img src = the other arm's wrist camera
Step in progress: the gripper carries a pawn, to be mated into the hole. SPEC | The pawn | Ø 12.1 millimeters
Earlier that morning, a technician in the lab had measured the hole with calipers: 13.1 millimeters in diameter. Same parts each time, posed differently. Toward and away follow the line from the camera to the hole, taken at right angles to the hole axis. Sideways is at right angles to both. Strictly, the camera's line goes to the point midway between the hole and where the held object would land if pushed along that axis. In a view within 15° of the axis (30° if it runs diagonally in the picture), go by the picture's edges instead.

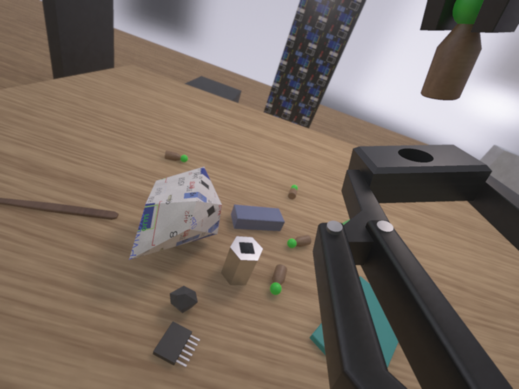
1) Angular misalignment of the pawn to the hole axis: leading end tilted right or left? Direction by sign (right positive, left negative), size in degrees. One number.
0
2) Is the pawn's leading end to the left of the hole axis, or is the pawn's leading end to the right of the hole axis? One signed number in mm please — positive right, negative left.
0.0
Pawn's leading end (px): (439, 96)

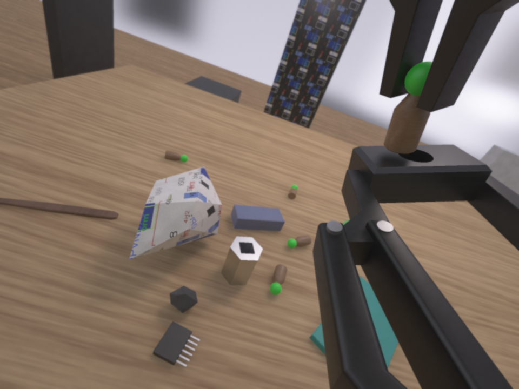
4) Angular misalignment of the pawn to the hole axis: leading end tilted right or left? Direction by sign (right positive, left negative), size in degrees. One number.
0
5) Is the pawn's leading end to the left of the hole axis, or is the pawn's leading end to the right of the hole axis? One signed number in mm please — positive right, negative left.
-6.6
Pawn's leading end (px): (399, 146)

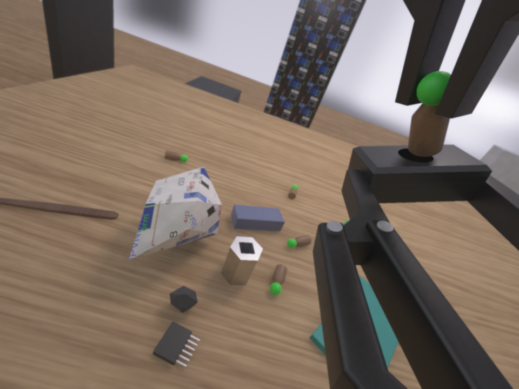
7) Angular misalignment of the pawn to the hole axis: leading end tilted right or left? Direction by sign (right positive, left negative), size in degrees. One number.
9
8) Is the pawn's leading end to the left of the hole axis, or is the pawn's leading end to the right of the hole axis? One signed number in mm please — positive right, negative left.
2.1
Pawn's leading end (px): (424, 147)

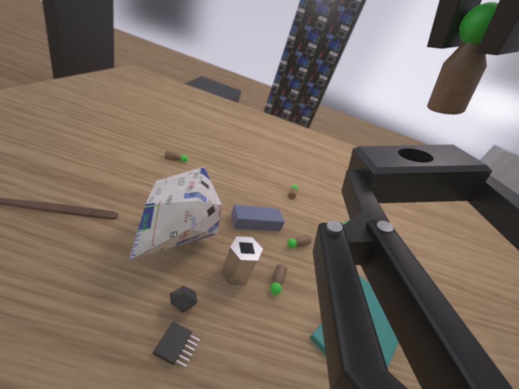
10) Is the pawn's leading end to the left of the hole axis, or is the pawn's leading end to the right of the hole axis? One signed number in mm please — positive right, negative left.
3.3
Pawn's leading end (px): (444, 109)

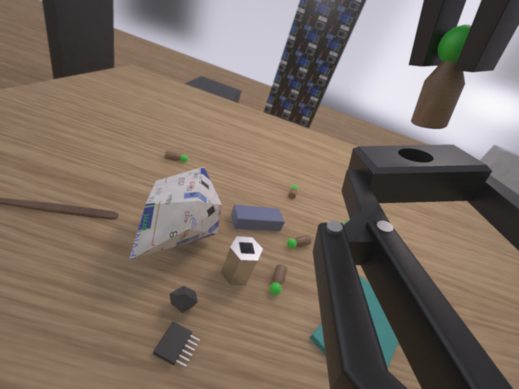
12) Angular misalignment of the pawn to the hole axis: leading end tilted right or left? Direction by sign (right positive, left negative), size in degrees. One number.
1
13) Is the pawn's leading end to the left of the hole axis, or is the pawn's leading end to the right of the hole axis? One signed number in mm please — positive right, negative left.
0.1
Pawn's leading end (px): (428, 124)

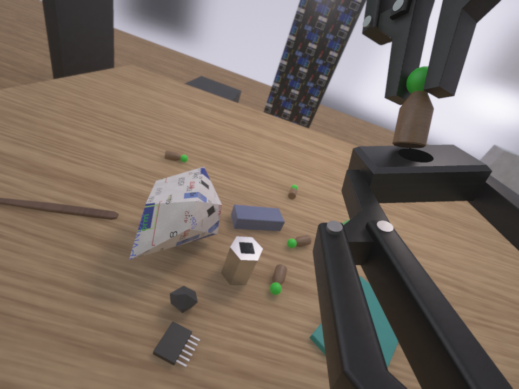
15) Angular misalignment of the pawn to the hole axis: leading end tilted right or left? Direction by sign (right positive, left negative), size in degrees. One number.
8
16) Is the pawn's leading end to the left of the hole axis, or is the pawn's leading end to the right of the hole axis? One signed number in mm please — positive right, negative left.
-3.6
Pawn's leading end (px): (408, 145)

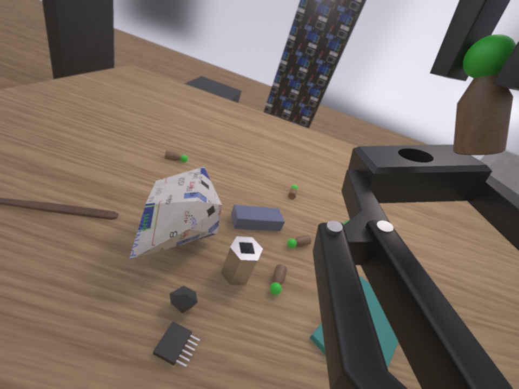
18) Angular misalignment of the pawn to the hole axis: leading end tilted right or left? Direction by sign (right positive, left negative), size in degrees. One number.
18
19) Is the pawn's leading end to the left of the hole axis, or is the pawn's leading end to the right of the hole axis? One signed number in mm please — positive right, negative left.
16.5
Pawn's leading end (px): (477, 151)

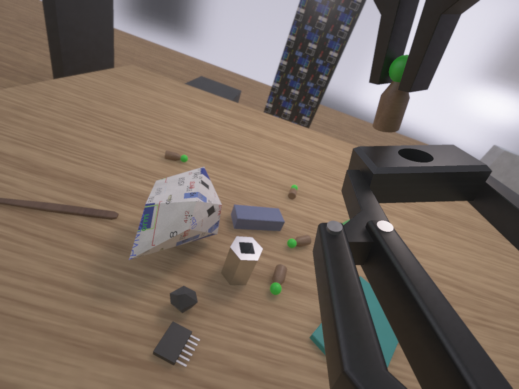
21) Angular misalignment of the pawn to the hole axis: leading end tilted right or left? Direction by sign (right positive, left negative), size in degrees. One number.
0
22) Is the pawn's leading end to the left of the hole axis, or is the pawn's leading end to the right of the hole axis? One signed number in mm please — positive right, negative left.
-15.0
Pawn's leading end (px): (385, 128)
